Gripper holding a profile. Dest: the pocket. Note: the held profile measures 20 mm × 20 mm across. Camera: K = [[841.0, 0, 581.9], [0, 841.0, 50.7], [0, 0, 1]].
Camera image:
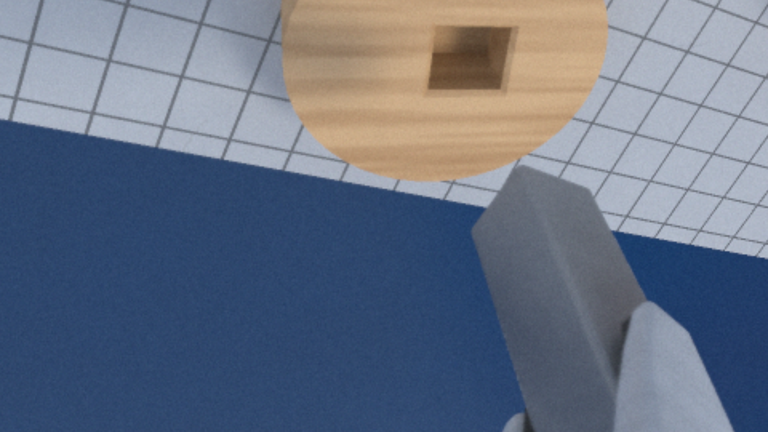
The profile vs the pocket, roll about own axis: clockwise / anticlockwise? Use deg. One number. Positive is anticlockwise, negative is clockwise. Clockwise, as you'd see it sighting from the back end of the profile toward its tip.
-25
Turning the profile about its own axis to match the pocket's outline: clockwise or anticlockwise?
anticlockwise
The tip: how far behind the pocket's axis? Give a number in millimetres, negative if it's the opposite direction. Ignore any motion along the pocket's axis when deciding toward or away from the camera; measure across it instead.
0.7
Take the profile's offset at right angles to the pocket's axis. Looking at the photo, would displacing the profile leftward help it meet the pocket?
Yes
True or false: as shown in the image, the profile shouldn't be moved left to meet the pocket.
False
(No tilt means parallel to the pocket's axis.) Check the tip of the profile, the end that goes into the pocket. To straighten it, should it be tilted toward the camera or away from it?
Toward the camera
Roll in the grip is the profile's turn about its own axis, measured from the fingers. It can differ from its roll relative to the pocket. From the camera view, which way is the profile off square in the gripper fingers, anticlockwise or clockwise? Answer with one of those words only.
anticlockwise
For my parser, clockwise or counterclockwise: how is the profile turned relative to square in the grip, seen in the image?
counterclockwise
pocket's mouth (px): [470, 61]
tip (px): [531, 211]
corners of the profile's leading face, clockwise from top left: [519, 163], [593, 190], [542, 255], [468, 233]
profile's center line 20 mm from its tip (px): [559, 278]
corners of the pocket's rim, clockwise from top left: [436, 28], [513, 30], [501, 92], [428, 93]
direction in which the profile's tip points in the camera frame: [-0.32, -0.50, 0.80]
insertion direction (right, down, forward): [-0.29, -0.54, 0.79]
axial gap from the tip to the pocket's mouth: 58.2 mm
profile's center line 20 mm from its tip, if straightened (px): [556, 282]
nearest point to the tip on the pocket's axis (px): [522, 212]
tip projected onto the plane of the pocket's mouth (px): [478, 61]
